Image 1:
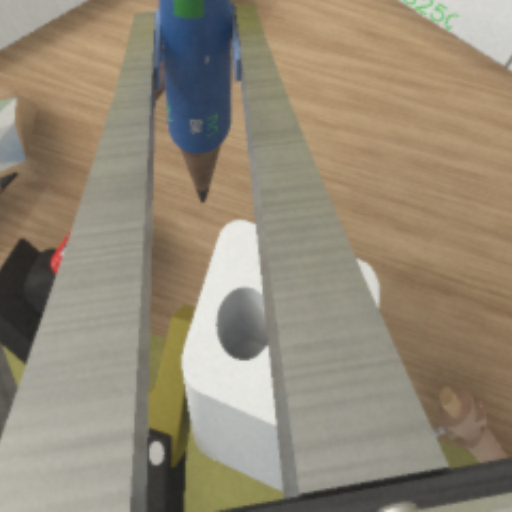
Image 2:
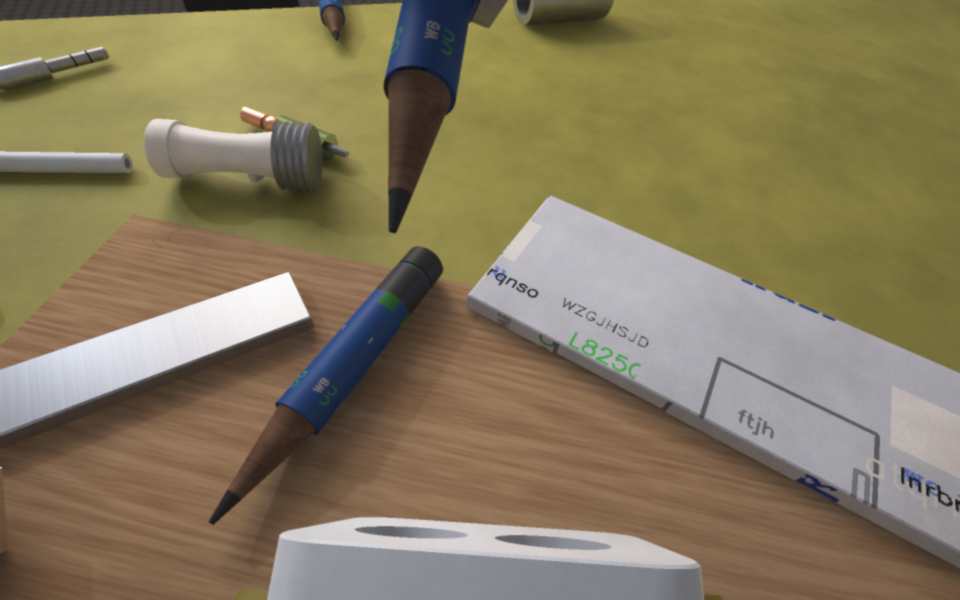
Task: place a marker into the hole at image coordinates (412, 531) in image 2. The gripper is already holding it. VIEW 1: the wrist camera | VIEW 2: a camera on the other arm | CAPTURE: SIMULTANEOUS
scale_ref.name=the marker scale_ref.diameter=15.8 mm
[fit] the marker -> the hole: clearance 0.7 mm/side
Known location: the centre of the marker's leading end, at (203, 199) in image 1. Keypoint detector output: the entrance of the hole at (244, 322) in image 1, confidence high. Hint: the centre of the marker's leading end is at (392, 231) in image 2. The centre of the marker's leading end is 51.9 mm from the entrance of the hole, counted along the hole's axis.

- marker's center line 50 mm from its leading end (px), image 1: (197, 75)
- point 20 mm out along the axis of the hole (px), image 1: (241, 282)
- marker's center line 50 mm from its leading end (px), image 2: (431, 36)
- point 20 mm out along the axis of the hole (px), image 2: (425, 399)
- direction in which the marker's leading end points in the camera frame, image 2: [-0.12, 0.94, -0.33]
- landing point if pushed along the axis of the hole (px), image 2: (350, 527)
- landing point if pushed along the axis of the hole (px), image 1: (214, 309)
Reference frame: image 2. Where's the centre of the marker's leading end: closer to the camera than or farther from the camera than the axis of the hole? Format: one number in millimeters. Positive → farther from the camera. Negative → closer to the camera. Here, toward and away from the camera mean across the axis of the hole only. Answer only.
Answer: 3
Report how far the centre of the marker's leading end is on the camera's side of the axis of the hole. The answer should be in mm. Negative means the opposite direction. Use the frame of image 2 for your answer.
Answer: -3
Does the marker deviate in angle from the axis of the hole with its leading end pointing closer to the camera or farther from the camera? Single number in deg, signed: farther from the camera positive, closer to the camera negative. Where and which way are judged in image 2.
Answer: 3
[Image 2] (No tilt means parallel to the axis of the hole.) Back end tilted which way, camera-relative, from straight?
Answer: Toward the camera.
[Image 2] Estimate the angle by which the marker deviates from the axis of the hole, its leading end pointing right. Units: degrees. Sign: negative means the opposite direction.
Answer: -3
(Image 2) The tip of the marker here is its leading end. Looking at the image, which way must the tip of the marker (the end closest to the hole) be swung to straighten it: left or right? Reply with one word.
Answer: right
